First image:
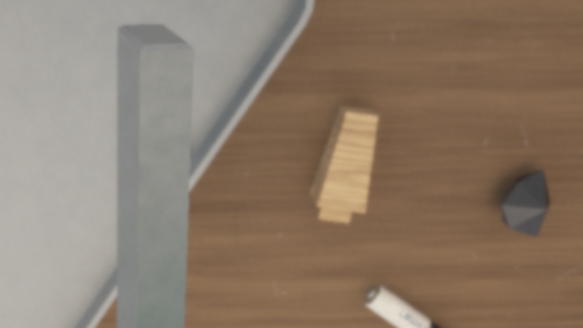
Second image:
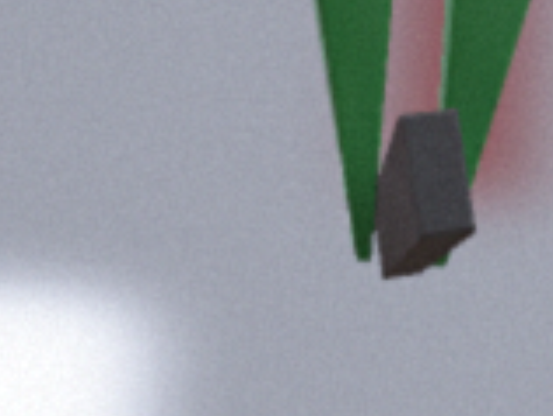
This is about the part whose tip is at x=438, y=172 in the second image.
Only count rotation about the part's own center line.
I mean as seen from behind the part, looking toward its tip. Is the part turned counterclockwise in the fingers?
No
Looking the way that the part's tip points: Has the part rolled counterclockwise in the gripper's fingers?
No
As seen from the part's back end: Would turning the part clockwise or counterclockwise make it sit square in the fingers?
Counterclockwise
